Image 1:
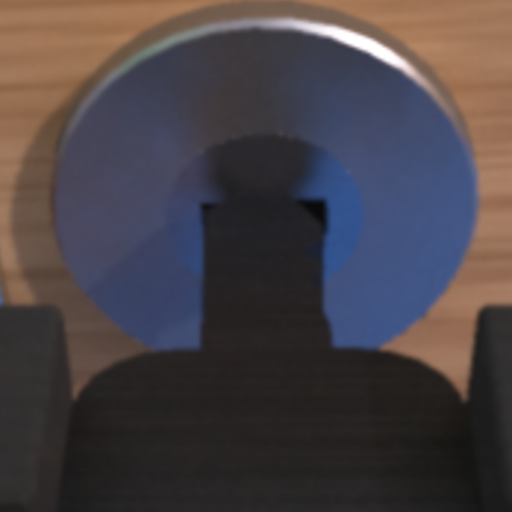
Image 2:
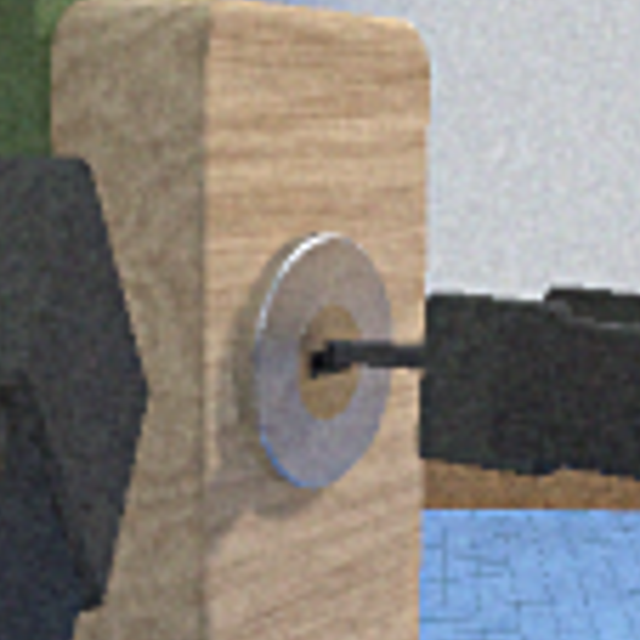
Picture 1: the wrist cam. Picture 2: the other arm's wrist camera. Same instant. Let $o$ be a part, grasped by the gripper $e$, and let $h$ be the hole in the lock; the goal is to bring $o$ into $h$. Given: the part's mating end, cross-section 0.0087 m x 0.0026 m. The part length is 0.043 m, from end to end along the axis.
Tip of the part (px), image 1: (265, 202)
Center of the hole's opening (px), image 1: (264, 218)
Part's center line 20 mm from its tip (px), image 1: (267, 378)
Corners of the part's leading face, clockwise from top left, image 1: (247, 187), (282, 187), (282, 217), (247, 217)
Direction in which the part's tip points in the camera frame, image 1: [-0.01, -0.70, 0.72]
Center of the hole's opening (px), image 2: (329, 362)
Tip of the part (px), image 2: (331, 350)
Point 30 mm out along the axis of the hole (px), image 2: (544, 384)
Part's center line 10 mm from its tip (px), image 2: (400, 354)
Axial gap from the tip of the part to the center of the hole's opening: 0.2 mm
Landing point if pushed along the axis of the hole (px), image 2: (330, 349)
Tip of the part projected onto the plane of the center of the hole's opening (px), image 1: (264, 201)

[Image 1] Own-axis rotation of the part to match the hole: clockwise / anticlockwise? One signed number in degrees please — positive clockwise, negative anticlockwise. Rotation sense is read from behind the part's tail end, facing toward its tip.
-2.8

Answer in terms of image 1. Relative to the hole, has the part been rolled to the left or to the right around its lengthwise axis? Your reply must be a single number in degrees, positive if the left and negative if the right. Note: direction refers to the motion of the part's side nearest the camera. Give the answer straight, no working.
-2.8

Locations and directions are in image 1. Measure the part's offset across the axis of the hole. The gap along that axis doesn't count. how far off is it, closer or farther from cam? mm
closer, 1.6 mm

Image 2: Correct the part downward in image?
Yes

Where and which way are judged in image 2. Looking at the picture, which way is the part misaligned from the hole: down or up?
Up
